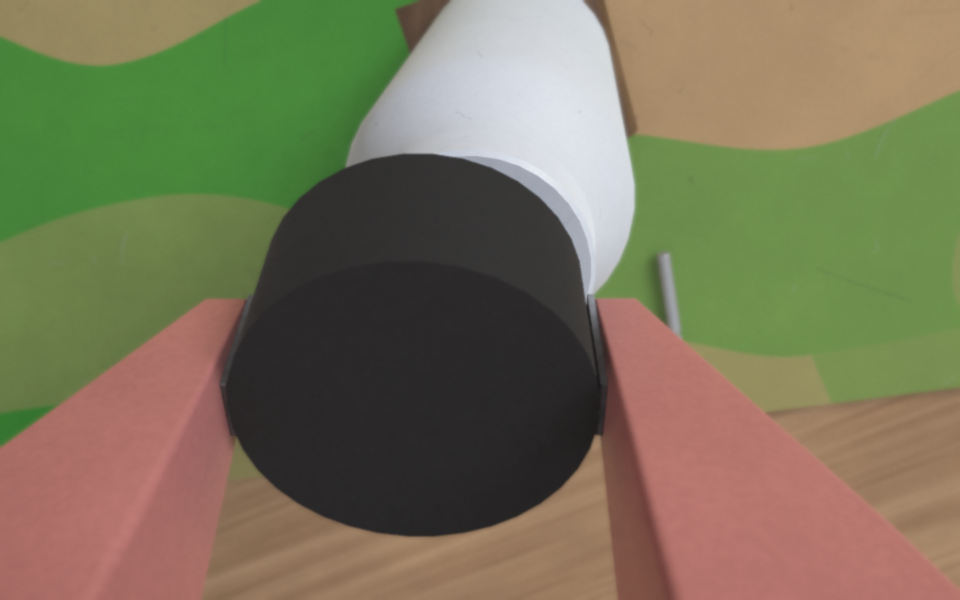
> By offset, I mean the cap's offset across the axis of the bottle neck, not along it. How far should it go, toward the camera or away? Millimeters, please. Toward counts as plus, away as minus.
-1.9 mm
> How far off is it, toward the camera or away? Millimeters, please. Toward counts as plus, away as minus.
+1.9 mm
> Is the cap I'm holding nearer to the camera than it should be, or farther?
It's nearer than it should be.
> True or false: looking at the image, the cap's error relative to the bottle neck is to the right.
False
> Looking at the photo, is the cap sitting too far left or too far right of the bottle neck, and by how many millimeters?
Too far left, 4.9 mm
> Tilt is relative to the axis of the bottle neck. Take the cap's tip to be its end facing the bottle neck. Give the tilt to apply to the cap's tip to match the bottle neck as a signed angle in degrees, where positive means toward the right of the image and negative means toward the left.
+7°
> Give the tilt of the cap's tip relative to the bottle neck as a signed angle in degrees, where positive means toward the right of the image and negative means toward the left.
-7°
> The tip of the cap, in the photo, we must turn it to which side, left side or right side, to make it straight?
right
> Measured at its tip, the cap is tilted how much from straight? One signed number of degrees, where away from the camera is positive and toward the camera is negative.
-9°
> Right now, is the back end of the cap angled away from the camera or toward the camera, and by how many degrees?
Away from the camera, 9 degrees
